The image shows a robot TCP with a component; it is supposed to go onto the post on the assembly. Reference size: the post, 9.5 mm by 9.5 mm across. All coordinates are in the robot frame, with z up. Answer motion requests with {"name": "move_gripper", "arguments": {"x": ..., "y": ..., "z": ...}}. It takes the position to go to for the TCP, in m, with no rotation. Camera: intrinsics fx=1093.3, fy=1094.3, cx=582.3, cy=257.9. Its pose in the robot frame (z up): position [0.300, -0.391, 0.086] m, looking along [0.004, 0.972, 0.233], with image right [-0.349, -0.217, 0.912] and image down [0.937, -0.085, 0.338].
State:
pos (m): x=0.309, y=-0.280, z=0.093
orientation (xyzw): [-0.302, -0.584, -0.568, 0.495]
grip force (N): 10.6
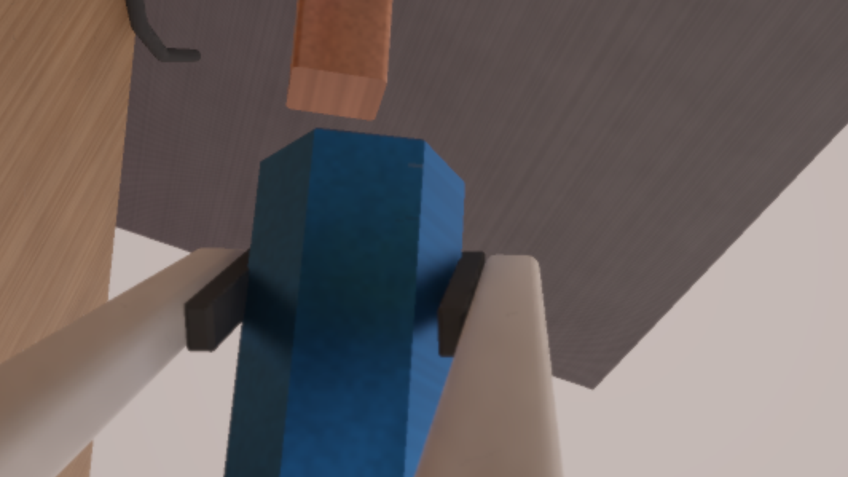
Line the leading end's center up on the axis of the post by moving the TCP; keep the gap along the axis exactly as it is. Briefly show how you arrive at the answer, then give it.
Now at x=0.309, y=-0.280, z=0.093
Move by x=0.003, y=0.004, z=-0.003
x: 0.309 + 0.003 = 0.312
y: -0.280 + 0.004 = -0.276
z: 0.093 - 0.003 = 0.090
Answer: {"name": "move_gripper", "arguments": {"x": 0.312, "y": -0.276, "z": 0.090}}
